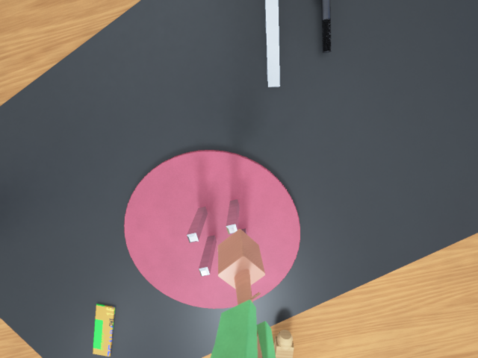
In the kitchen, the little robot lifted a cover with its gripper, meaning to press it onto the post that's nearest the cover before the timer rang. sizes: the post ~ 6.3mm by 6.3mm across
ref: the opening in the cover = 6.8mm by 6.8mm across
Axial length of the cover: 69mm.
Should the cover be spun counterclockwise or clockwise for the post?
Clockwise
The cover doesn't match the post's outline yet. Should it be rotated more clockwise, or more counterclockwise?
It should be rotated more clockwise.
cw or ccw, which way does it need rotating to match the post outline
cw
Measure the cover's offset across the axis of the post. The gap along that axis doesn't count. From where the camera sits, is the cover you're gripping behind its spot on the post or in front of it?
Behind
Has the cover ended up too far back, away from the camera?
Yes
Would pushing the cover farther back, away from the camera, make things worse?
Yes
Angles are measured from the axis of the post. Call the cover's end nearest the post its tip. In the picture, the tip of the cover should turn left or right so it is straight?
right
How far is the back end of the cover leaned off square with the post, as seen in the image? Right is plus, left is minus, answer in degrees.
7°
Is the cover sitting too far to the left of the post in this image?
No
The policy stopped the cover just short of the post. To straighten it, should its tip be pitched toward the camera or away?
Its tip should be pitched away from the camera.
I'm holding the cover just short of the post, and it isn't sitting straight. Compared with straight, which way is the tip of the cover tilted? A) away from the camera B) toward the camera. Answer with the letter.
B
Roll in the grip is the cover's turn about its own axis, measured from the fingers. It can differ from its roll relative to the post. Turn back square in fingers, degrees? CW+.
+11°
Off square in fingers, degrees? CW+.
-11°
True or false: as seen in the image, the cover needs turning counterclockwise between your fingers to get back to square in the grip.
False
